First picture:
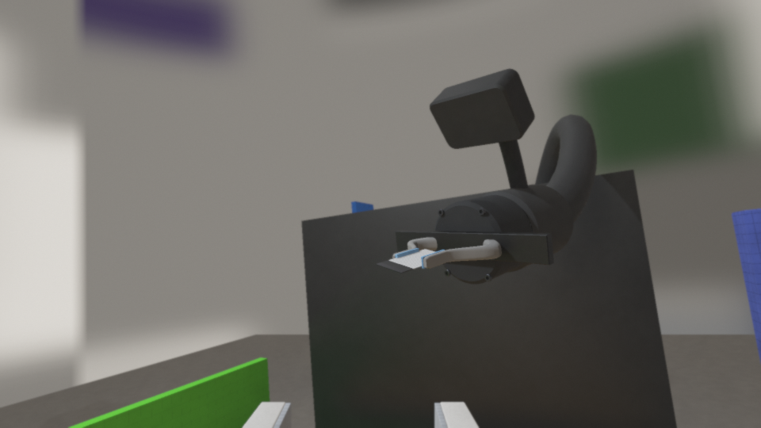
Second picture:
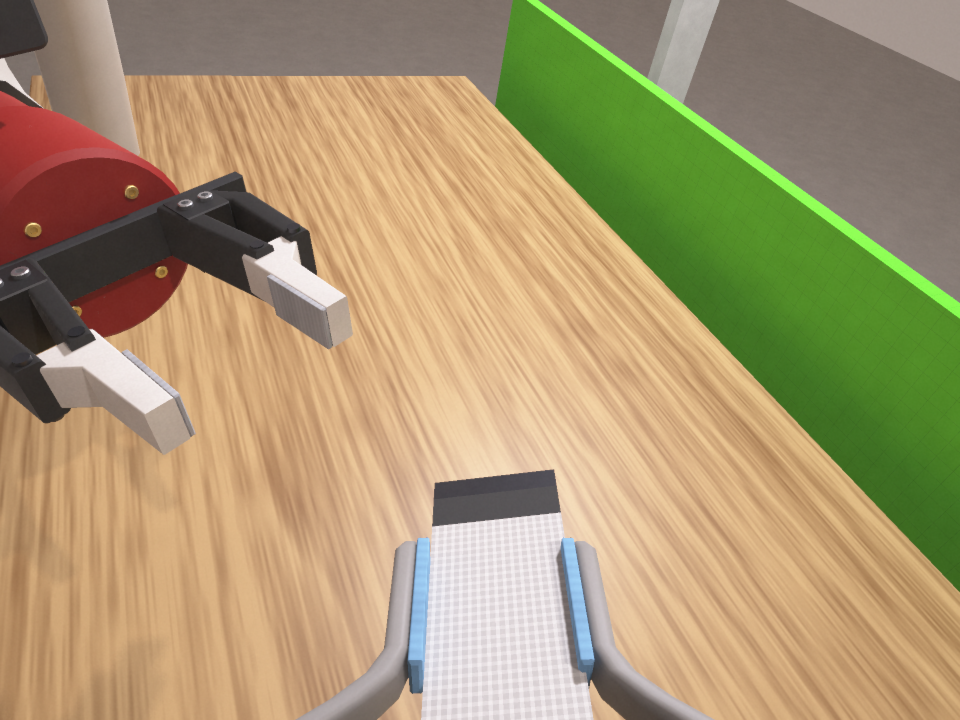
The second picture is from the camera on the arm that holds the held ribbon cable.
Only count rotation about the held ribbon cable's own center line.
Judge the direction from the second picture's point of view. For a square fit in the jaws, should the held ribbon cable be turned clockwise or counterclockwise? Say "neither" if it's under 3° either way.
clockwise
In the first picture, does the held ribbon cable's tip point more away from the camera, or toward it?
toward
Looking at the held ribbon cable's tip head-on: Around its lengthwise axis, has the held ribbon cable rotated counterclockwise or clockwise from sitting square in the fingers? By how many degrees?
clockwise, 9°
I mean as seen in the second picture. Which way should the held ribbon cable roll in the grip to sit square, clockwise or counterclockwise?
clockwise
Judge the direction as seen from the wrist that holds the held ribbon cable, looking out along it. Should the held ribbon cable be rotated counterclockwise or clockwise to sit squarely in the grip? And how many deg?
clockwise, 9°
